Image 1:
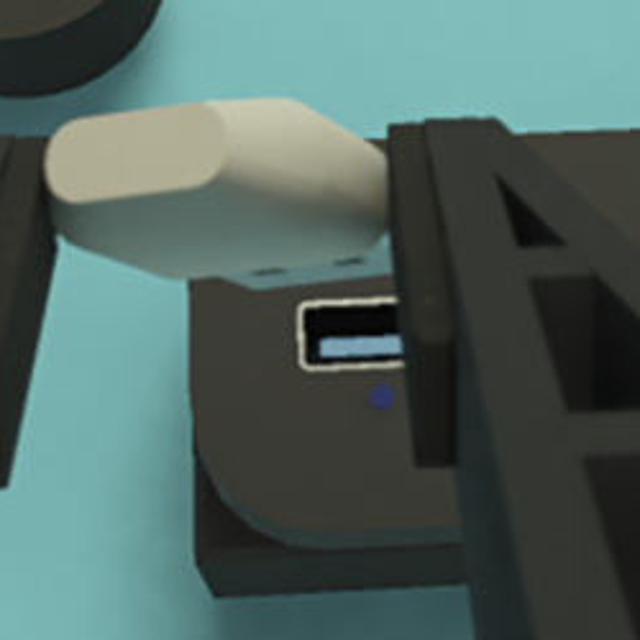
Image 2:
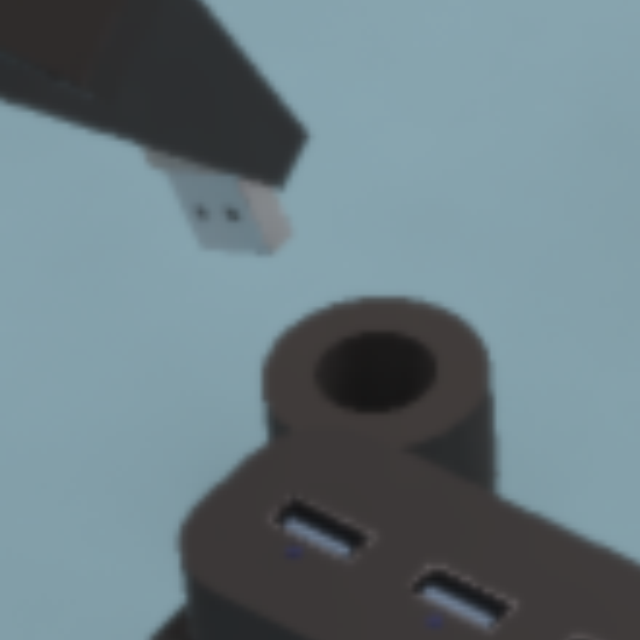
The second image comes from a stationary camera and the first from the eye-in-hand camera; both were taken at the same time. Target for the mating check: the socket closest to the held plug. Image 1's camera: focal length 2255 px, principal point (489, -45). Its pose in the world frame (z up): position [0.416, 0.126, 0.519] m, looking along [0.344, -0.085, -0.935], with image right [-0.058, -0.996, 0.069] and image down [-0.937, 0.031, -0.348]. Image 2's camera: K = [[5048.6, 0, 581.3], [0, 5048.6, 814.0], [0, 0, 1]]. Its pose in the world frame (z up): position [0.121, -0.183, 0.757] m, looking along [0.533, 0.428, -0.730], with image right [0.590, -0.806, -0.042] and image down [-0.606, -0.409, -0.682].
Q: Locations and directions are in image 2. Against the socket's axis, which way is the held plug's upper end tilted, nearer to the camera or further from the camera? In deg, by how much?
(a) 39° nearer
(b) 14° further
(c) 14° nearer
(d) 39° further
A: b

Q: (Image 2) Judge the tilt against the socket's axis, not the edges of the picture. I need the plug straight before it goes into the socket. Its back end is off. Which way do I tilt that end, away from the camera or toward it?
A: Toward the camera.

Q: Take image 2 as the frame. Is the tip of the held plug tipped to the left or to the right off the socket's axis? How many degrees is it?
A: right, 17°

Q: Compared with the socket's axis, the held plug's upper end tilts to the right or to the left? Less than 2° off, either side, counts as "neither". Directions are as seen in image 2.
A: left

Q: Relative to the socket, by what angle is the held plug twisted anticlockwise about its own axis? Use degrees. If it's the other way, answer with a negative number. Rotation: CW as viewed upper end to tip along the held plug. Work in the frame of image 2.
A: 0

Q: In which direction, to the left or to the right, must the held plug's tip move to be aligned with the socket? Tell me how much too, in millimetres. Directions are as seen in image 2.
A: right, 4.8 mm

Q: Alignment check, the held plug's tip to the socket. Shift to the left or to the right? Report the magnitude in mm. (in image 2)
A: right, 4.8 mm
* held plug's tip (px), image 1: (339, 244)
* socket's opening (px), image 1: (378, 332)
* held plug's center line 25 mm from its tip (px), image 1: (169, 167)
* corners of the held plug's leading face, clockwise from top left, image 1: (250, 221), (427, 198), (431, 269), (252, 290)
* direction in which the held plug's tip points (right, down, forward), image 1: [0.30, 0.28, 0.91]
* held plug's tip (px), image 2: (248, 242)
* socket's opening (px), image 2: (321, 528)
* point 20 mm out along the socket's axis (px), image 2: (308, 406)
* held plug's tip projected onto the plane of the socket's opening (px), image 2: (282, 531)
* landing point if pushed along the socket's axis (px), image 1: (335, 372)

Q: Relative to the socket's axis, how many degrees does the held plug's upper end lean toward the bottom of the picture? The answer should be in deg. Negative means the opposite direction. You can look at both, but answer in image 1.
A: 3

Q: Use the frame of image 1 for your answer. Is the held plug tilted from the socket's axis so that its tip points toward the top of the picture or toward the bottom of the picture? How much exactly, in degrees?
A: up, 3°
